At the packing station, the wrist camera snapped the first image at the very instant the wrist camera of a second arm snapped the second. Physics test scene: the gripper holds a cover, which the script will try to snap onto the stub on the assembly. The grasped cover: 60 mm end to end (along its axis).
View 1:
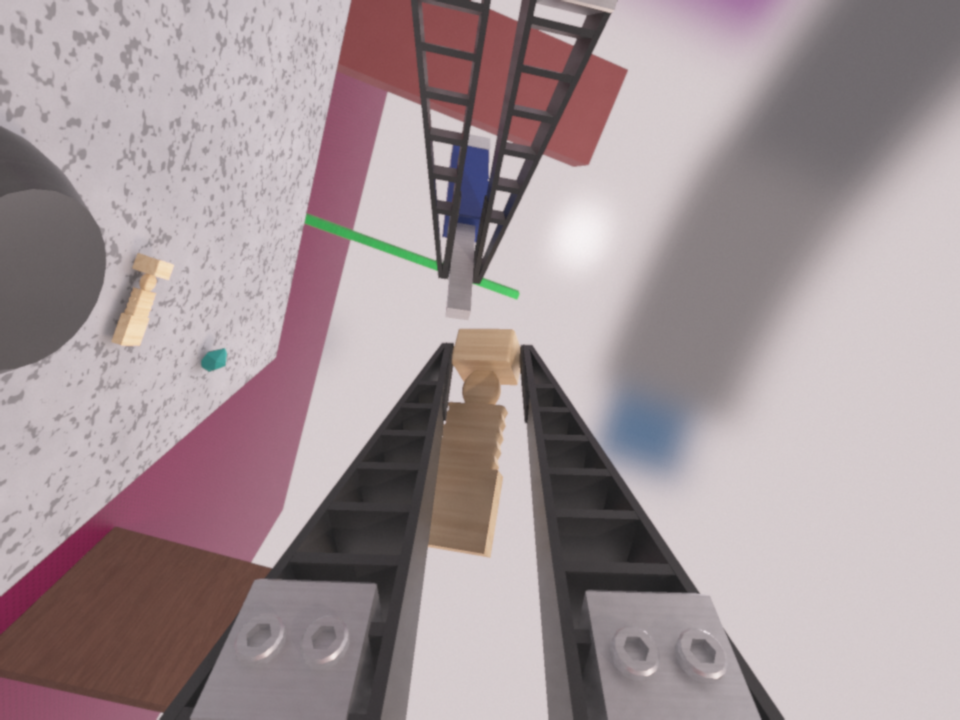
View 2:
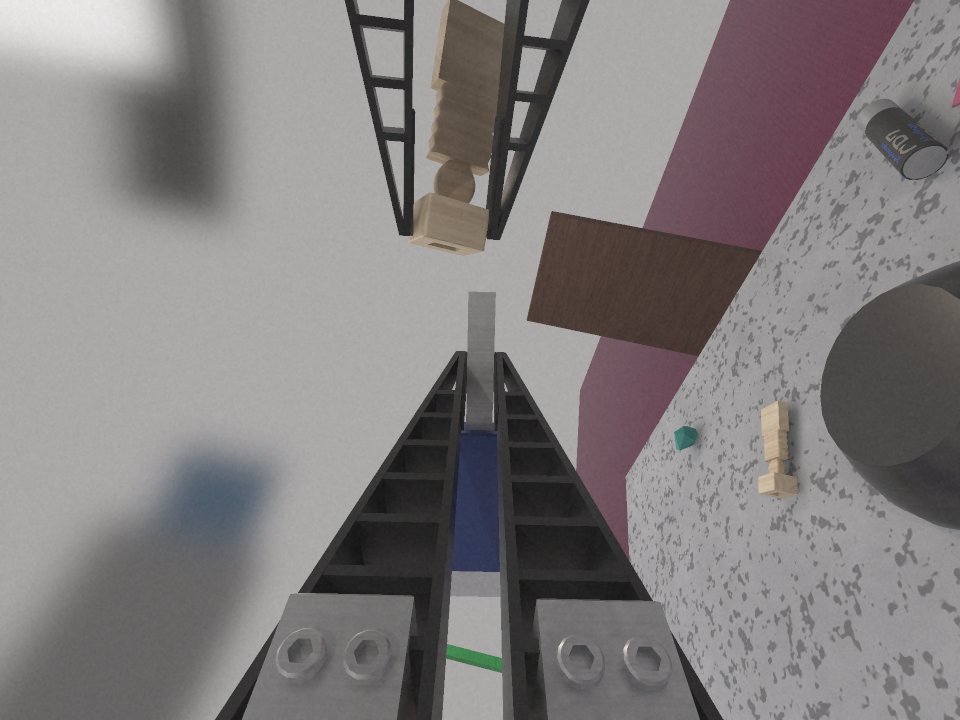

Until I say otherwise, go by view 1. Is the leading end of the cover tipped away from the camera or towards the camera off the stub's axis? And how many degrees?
4.1° towards
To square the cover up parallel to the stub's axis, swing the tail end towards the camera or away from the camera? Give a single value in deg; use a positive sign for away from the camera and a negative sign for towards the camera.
-4.1
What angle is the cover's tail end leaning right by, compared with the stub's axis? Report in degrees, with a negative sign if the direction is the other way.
-8.5
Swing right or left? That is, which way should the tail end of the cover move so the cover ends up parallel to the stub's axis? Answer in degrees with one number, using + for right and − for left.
8.5
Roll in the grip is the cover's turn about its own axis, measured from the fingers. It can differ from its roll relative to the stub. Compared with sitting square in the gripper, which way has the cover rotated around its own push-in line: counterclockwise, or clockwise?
It has rotated counterclockwise, by 14.9 degrees.
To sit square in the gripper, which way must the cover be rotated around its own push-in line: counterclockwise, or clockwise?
It must be rotated clockwise, by 14.9 degrees.
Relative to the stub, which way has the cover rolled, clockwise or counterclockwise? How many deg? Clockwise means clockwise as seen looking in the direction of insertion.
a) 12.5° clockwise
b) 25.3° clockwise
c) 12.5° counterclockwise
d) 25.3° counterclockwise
d
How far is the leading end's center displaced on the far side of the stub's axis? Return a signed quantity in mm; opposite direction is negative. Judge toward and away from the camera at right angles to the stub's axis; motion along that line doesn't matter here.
-2.5
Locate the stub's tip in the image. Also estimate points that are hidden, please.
(458, 314)
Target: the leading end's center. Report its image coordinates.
(491, 341)
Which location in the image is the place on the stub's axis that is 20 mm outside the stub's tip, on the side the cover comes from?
(454, 366)
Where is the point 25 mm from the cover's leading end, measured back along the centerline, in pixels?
(476, 416)
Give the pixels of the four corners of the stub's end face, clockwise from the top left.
(447, 307), (470, 311), (468, 320), (445, 317)
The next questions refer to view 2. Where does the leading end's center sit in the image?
(445, 246)
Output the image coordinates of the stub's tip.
(482, 291)
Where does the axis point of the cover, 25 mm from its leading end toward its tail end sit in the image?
(459, 154)
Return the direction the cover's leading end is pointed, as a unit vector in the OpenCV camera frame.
[-0.16, 0.99, 0.05]
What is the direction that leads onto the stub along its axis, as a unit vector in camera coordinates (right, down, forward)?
[-0.02, 0.99, 0.15]
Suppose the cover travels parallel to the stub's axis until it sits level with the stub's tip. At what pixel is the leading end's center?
(444, 291)
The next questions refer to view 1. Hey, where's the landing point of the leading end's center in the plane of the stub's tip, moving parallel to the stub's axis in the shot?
(491, 311)
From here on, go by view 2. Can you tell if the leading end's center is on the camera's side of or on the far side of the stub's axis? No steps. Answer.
camera's side
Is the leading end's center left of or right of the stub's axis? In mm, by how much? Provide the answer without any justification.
10.5 mm left
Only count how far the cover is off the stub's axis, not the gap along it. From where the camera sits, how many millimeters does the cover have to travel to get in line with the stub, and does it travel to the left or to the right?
10.5 mm, to the right
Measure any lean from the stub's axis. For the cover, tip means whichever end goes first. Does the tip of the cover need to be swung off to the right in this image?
Yes.
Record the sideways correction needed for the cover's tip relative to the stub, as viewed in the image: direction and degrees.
Right, 8.0°
